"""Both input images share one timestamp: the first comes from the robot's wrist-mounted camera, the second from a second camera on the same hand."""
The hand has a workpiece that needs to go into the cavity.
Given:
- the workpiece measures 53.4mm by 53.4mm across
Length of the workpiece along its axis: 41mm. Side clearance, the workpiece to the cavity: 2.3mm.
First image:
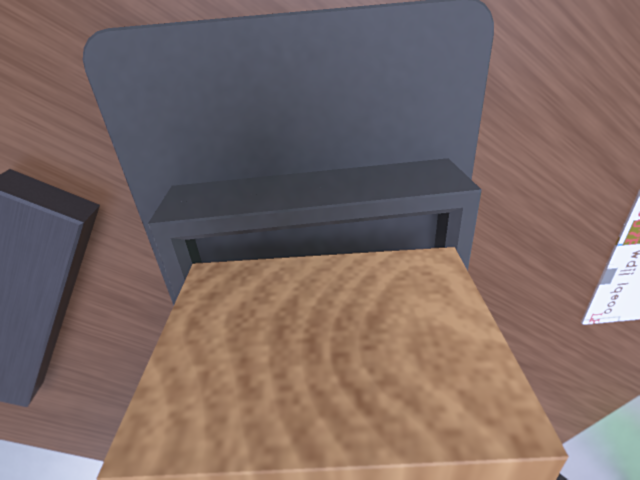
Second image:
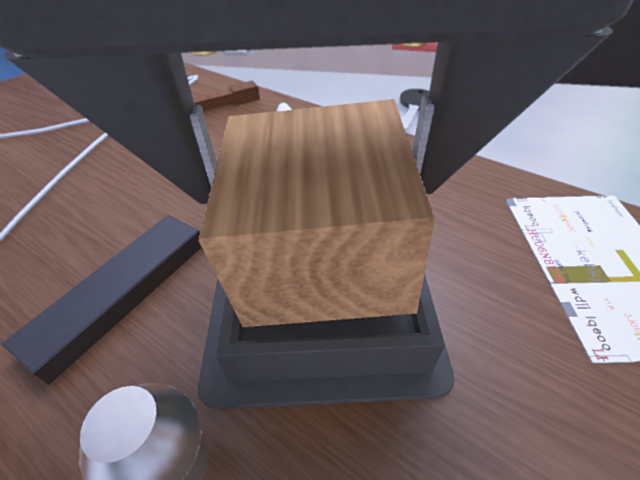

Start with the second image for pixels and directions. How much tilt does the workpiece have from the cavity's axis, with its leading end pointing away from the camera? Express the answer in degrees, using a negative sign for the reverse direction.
+1
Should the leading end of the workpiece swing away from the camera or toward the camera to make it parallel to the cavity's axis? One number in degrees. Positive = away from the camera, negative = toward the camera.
-1
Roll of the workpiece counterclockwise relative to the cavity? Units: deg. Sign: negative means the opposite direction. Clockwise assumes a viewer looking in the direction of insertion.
0
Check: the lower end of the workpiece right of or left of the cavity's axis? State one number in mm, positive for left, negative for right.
0.0
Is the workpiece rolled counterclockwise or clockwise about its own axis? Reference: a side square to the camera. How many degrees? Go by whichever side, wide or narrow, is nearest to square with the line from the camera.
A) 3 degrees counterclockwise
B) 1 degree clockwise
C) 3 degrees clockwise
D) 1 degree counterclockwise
C
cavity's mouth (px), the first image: x=327, y=328
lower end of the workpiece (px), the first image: x=329, y=343
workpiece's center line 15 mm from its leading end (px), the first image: x=331, y=399
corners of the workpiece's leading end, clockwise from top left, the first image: x=193, y=263, x=454, y=246, x=429, y=403, x=241, y=412
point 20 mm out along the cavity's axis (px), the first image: x=336, y=397
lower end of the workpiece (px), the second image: x=325, y=253
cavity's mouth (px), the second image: x=325, y=262
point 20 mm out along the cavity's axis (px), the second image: x=324, y=222
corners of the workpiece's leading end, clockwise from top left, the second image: x=256, y=208, x=388, y=195, x=416, y=313, x=243, y=327
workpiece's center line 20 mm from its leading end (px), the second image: x=319, y=213
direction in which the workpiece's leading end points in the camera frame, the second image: [0.09, 0.66, 0.75]
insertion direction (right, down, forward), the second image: [0.03, 0.68, 0.73]
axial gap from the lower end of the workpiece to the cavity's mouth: 5.0 mm
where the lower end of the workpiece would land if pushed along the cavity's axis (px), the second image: x=325, y=262
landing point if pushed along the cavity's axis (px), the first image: x=327, y=328
